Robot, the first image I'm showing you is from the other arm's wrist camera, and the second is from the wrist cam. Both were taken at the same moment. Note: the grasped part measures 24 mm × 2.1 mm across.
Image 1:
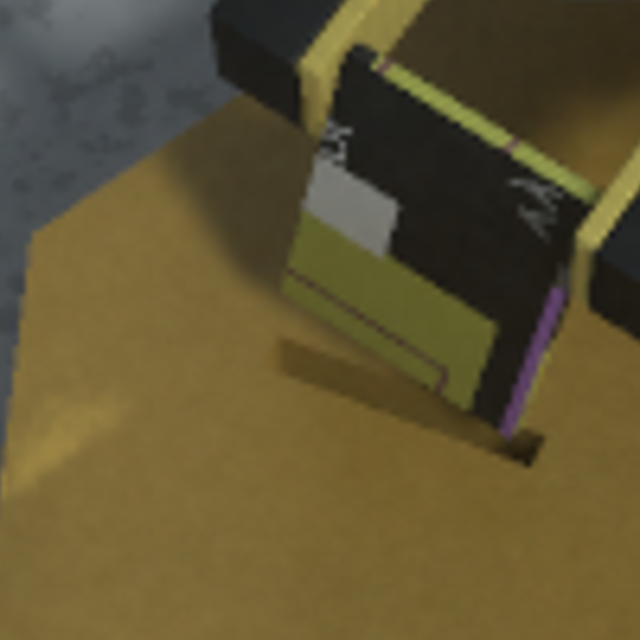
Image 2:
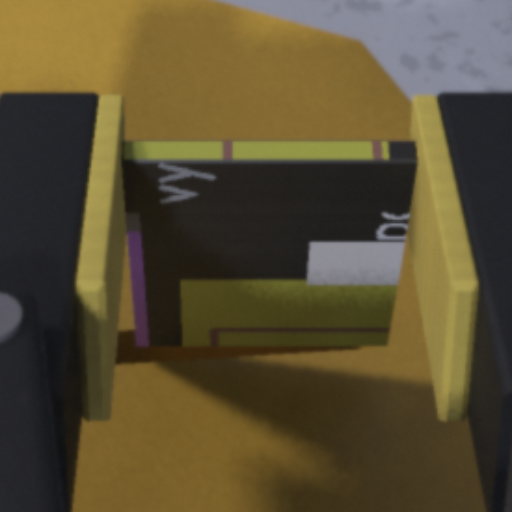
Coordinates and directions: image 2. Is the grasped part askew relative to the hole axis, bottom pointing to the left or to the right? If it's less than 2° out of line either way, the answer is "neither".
right

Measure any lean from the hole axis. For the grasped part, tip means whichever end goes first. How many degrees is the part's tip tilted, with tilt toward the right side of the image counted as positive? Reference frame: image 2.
7°
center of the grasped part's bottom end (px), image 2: (261, 336)

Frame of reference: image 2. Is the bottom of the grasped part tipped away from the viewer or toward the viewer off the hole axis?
away

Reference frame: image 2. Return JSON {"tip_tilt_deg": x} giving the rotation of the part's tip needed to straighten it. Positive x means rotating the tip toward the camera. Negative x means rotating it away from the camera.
{"tip_tilt_deg": 7}
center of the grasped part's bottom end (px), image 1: (401, 358)
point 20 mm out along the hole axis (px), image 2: (277, 219)

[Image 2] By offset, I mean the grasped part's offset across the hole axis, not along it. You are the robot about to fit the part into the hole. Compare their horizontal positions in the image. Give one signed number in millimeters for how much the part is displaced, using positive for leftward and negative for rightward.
-1.7 mm

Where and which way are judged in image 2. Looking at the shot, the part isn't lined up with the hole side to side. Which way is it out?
Right
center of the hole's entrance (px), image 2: (242, 339)
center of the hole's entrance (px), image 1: (402, 400)
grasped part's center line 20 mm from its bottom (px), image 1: (446, 216)
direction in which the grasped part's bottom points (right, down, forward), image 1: [-0.15, 0.59, 0.79]

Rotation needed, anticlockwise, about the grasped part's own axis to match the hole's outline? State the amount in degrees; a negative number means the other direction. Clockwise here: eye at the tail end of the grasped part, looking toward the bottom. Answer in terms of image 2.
9

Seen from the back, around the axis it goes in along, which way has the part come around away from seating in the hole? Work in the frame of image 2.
Clockwise
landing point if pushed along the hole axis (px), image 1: (400, 381)
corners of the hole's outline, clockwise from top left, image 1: (278, 335), (546, 435), (530, 467), (260, 365)
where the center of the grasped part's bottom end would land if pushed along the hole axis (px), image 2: (256, 355)
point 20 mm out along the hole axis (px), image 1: (407, 256)
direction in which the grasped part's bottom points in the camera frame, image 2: [0.00, 0.68, 0.73]

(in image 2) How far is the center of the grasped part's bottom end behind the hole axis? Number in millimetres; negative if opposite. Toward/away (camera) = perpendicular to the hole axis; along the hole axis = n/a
-1.2

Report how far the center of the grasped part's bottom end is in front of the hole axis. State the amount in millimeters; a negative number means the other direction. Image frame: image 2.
1.2
